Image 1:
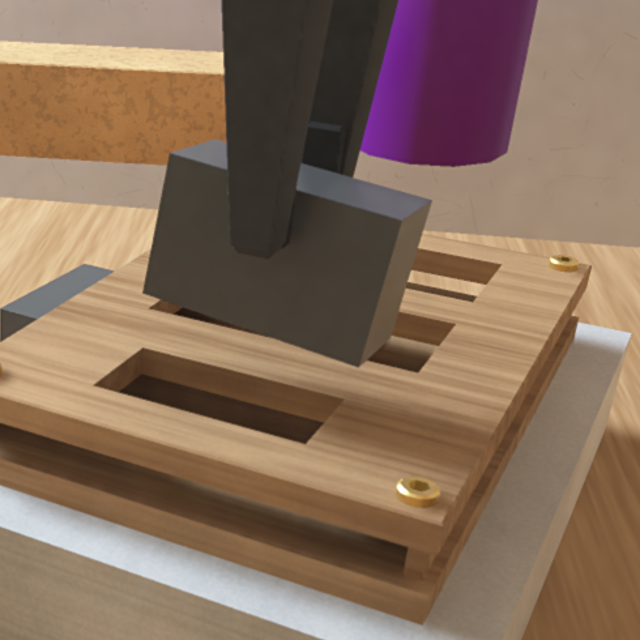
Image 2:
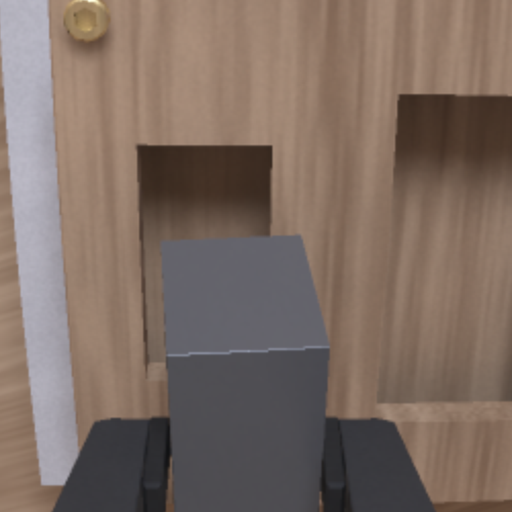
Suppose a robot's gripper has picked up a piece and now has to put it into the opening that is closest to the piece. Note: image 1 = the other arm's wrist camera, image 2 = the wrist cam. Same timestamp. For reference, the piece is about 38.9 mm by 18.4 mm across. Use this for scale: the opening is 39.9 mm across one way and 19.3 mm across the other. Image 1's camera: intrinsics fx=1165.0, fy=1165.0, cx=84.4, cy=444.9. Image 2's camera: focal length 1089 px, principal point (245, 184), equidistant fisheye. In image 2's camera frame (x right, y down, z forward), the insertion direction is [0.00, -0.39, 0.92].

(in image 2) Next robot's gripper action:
Tilt the piece's back end 6 degrees left and 6 degrees closer to the camera, pivoting on its leading end. Move the piece 4 mm left and 6 mm closer to the camera. Then guide it straight in.
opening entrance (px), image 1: (217, 392)
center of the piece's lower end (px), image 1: (266, 315)
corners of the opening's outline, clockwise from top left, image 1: (92, 385), (142, 347), (344, 399), (305, 444)
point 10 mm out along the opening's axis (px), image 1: (222, 340)
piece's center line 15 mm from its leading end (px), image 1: (287, 231)
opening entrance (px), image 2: (205, 270)
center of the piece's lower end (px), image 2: (231, 355)
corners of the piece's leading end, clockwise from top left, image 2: (160, 240), (301, 234), (292, 452), (170, 459)
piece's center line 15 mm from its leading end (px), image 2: (241, 426)
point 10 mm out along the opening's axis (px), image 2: (202, 302)
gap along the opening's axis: 14 mm
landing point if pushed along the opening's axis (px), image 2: (232, 305)
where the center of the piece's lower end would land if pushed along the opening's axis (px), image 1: (258, 391)
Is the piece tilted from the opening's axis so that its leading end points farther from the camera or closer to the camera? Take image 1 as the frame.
closer
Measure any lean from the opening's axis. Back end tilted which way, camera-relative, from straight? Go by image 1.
Away from the camera.
